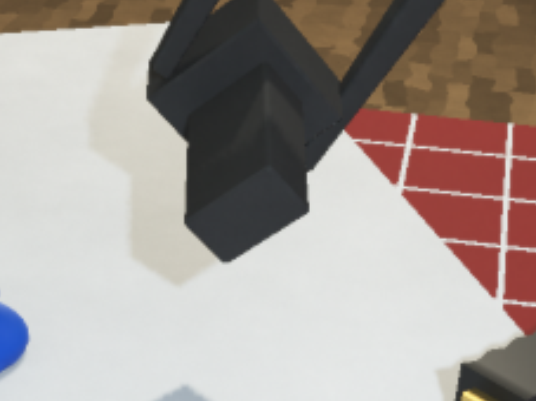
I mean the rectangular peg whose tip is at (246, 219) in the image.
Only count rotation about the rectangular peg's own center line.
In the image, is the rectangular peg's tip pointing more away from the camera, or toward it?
Toward
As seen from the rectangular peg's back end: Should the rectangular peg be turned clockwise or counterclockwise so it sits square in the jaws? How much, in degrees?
14° clockwise
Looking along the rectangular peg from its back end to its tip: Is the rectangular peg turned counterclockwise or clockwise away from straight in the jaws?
Counterclockwise
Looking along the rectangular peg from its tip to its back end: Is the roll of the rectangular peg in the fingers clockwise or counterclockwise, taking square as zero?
Clockwise
